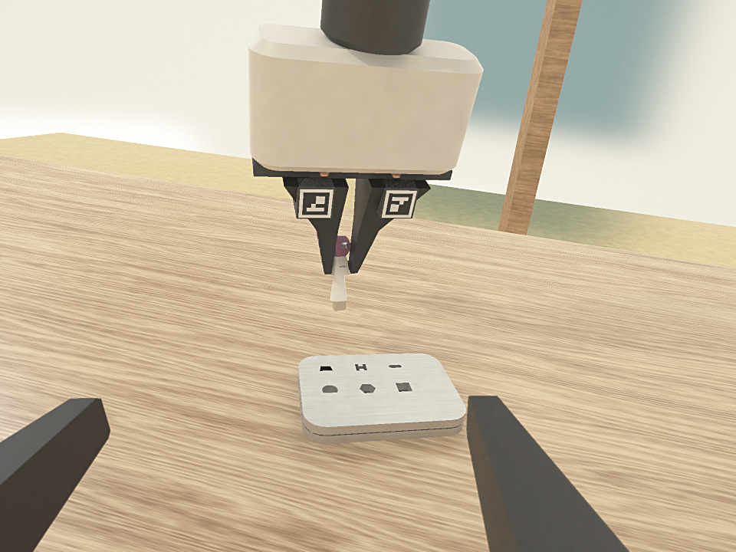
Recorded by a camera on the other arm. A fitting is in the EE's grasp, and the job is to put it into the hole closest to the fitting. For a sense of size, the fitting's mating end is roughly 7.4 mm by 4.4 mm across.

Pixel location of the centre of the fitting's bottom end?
[338, 310]
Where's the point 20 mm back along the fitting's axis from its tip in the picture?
[338, 275]
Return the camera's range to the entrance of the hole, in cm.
29.8 cm
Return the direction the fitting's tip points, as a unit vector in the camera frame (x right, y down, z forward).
[-0.02, 0.99, 0.13]
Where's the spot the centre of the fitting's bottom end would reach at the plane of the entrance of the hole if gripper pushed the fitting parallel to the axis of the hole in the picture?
[333, 370]
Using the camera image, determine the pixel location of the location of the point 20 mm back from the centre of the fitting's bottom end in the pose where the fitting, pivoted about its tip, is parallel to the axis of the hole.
[341, 278]
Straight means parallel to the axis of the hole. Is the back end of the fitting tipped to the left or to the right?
left
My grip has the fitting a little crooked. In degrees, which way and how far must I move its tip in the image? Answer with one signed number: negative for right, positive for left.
4°
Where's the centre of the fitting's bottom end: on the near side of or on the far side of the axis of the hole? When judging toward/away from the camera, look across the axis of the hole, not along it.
Near side
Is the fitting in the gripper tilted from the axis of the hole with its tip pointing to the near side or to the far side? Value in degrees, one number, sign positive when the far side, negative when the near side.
-15
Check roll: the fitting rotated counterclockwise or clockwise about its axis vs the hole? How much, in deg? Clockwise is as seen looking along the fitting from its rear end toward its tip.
Unclear from this view: somewhere between 3° counterclockwise and 37° counterclockwise. A closer look or another angle would help.
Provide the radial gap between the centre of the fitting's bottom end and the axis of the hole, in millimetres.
5.2
